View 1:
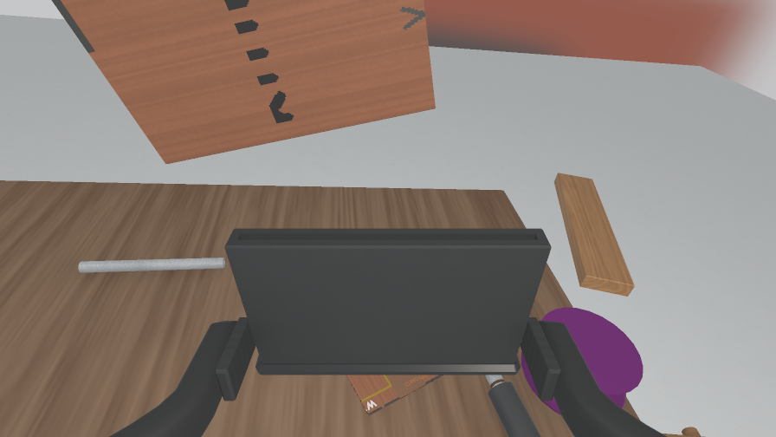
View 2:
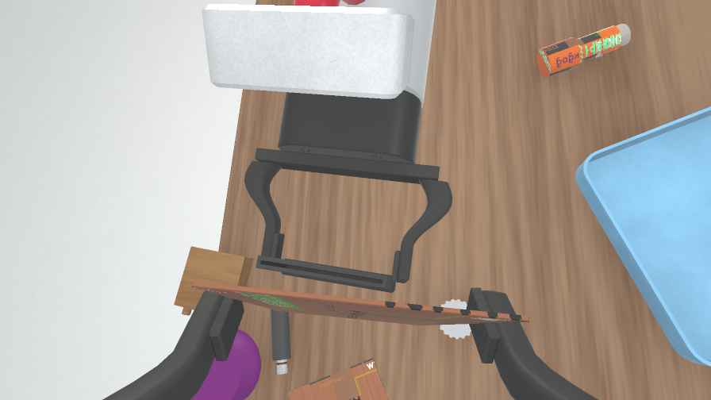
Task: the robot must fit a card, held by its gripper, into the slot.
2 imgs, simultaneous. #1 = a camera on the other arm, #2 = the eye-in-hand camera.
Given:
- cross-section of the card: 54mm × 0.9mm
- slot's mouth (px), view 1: (388, 236)
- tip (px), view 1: (298, 136)
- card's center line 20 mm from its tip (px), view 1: (256, 30)
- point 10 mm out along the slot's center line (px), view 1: (388, 190)
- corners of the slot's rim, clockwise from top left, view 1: (243, 233), (532, 233), (534, 239), (241, 239)
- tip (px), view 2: (348, 316)
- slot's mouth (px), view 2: (319, 271)
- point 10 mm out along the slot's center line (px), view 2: (313, 270)
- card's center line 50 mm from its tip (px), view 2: (352, 311)
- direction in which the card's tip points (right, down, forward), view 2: [-0.04, 0.33, 0.94]
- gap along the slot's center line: 12.9 mm
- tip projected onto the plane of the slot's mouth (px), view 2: (353, 314)
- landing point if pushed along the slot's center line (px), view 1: (306, 192)
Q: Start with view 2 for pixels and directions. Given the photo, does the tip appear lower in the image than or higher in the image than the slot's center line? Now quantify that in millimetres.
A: lower, 17.6 mm
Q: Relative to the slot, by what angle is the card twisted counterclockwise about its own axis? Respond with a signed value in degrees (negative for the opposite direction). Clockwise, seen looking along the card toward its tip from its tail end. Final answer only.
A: 4
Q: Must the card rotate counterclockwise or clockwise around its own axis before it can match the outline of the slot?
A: clockwise
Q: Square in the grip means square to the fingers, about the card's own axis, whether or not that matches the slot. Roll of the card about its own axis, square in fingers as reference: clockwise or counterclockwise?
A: clockwise
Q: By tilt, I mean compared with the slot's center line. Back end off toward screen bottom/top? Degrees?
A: Toward screen top, 5°
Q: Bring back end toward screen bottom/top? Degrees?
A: Toward screen bottom, 5°
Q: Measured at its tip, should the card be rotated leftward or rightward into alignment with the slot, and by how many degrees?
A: Rightward, 11°
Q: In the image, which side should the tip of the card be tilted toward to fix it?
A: Right
